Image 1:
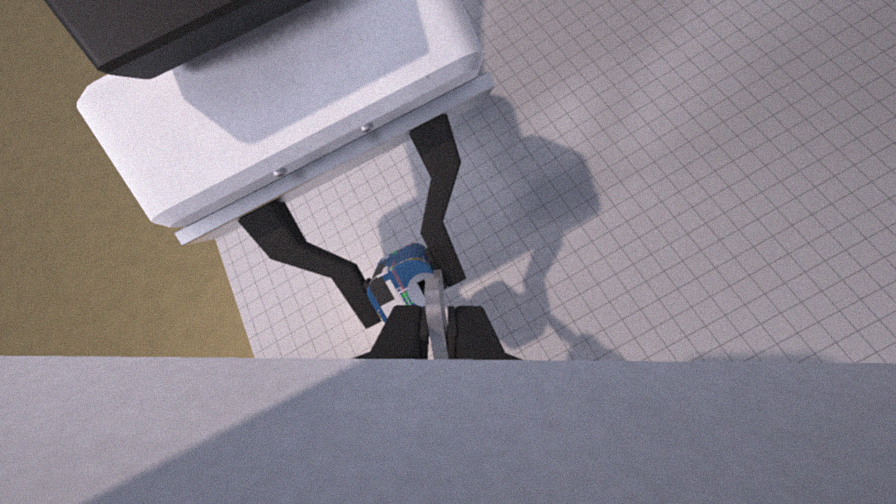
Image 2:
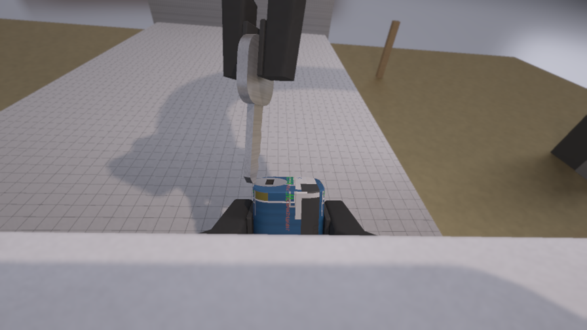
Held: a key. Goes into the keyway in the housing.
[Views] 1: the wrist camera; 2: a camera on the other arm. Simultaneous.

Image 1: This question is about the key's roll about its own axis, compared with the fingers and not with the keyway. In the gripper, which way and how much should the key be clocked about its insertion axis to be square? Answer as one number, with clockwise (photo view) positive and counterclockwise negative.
9.5°

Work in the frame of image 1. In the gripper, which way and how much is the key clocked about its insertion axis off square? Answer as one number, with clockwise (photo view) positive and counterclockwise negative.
-9.5°

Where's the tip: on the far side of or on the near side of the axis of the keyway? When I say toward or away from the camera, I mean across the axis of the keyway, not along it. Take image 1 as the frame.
Near side

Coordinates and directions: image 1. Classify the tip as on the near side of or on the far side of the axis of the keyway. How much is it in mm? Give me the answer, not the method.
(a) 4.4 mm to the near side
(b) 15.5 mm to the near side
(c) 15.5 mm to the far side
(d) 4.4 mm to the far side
a

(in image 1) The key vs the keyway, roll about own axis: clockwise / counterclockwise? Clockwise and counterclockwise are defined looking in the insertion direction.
Clockwise

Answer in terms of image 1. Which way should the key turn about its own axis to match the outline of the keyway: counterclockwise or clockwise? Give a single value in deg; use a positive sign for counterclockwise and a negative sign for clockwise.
17.9

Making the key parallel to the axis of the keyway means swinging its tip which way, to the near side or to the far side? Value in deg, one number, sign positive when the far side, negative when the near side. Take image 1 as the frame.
1.3

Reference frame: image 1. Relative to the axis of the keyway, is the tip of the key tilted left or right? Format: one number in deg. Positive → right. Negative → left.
3.8

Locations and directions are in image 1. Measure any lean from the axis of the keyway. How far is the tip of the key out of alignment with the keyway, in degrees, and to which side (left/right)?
3.8 degrees, right
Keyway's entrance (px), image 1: (425, 289)
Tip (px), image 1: (438, 277)
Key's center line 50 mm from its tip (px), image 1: (437, 335)
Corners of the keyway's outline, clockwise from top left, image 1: (416, 282), (423, 279), (433, 296), (426, 300)
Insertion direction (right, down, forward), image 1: [-0.08, -0.21, 0.97]
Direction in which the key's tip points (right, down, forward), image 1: [-0.02, -0.24, 0.97]
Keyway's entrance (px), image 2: (269, 181)
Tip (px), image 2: (251, 182)
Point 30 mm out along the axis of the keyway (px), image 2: (269, 105)
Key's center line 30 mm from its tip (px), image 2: (255, 104)
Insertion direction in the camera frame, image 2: [-0.02, 0.98, 0.18]
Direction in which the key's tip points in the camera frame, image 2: [-0.09, 0.98, 0.18]
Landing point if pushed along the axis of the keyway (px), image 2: (251, 183)
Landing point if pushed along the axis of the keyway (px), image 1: (438, 276)
